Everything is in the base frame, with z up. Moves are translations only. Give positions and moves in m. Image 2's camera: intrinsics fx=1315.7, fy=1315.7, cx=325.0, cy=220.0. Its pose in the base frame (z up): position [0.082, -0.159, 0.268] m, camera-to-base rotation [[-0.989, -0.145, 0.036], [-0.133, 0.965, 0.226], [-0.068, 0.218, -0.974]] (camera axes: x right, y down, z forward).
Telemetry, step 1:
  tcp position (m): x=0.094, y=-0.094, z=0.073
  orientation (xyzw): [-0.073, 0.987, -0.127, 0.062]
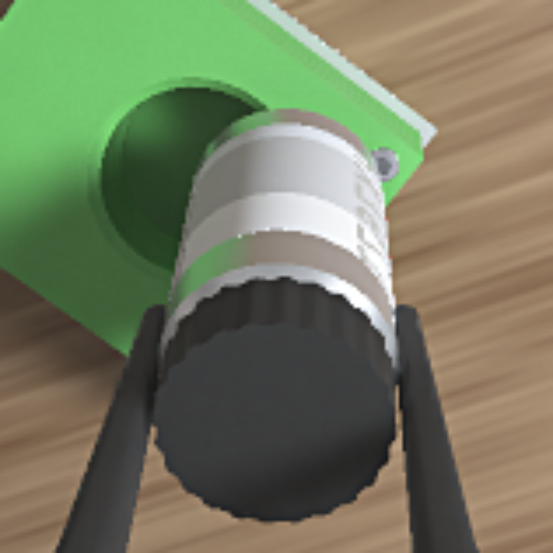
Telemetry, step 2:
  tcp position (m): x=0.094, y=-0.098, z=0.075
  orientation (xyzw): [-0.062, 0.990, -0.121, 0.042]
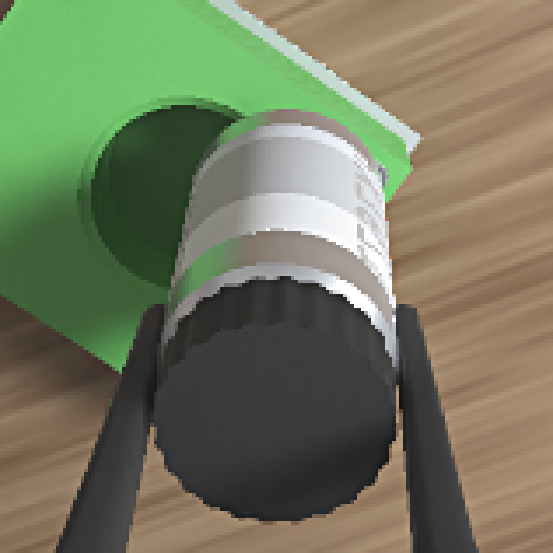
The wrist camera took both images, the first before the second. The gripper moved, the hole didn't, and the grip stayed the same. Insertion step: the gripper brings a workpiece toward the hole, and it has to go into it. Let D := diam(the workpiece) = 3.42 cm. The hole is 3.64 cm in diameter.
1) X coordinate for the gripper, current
0.094

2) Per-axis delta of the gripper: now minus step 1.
x=0.000, y=-0.004, z=0.002
